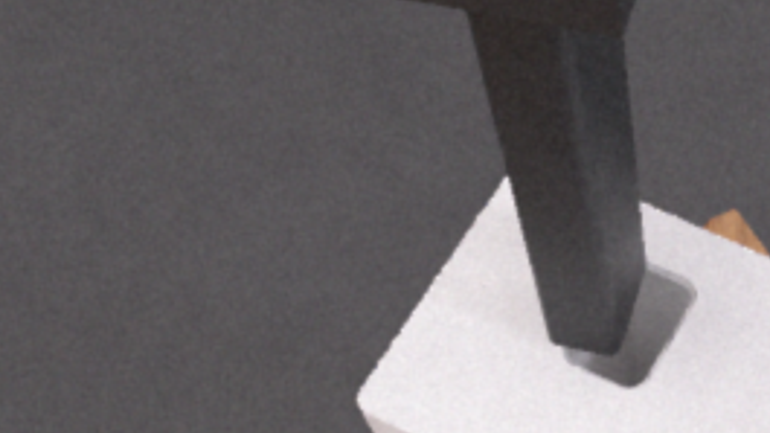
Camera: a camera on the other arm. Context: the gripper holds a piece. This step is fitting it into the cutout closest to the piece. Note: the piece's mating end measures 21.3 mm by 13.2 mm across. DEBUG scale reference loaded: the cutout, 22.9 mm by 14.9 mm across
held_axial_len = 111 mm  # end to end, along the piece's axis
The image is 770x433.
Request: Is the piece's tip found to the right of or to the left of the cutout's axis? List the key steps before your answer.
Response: Tip at (598, 302), cutout at (629, 321)
Gap along the axis ≈ 0.3 mm
Pushed straight in, it lands at (598, 303)
Its miss has a component of 29.5 px left
Scale that way ≈ 5.7 px/mm
Offset = 29.5 / 5.7 = 5.2 mm
So: Left

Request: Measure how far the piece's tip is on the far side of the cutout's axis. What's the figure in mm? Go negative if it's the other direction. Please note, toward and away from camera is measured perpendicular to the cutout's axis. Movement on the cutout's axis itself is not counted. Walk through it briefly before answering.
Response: Tip at (598, 302), cutout at (629, 321)
Gap along the axis ≈ 0.3 mm
Pushed straight in, it lands at (598, 303)
Its miss has a component of 21.0 px to the far side
Scale that way ≈ 4.93 px/mm
Offset = 21.0 / 4.93 = 4.3 mm
So: 4.3

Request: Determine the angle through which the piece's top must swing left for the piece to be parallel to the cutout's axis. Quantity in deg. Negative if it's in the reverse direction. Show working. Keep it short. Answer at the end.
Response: Tip at (598, 302)
50 mm back along its center line: (562, 95)
If it were straight, that would be at (573, 100)
The difference has a component of 9.9 px left
At about 7.3 px/mm, that's 9.9 / 7.3 = 1.4 mm
Its top leans asin(1.4 / 50) = 2° that way, so its tip points right
So: -2

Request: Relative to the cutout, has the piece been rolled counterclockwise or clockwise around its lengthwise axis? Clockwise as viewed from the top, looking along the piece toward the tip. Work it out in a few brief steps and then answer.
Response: Across its tip, its midline runs from (566, 295) to (629, 308)
Matched to the cutout, that would run from (569, 289) to (627, 314)
So it's rolled about 13° counterclockwise
So: Counterclockwise

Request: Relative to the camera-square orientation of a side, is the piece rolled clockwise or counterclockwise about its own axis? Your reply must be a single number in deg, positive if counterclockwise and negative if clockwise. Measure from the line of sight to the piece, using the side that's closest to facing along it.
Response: -24
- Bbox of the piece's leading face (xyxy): [551, 250, 644, 355]
